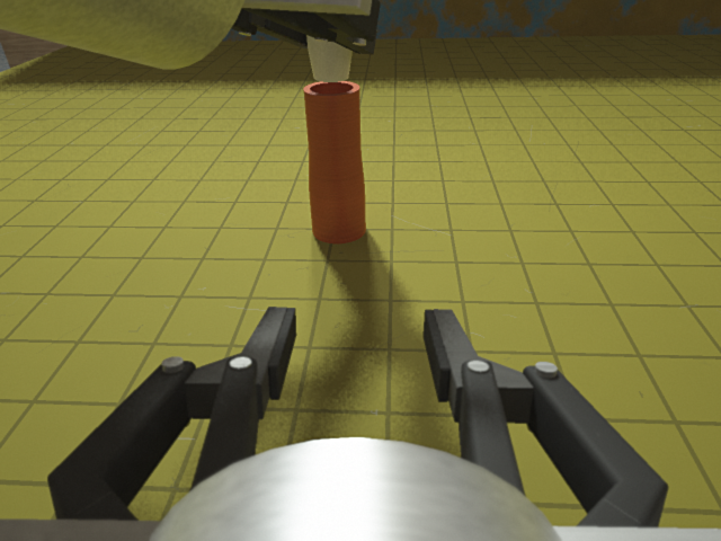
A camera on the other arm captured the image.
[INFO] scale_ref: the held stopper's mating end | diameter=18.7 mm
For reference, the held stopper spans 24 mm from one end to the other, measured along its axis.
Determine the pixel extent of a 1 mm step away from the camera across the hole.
0.6

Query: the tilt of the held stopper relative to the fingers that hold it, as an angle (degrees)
67°

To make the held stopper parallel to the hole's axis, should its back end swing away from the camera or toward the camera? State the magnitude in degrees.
Away, 2°

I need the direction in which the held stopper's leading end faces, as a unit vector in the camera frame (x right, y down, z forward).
[-0.01, 0.81, 0.59]

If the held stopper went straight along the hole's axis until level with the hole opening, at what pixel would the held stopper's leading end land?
[331, 89]

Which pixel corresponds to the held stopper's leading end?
[331, 77]

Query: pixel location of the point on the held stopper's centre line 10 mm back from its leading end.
[330, 52]

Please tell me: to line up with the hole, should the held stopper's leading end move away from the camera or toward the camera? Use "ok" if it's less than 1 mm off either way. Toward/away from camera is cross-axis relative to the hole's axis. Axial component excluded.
Away

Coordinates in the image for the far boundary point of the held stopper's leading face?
[330, 72]

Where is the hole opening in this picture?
[331, 87]

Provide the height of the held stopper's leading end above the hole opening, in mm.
5.1 mm

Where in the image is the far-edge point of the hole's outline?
[331, 82]
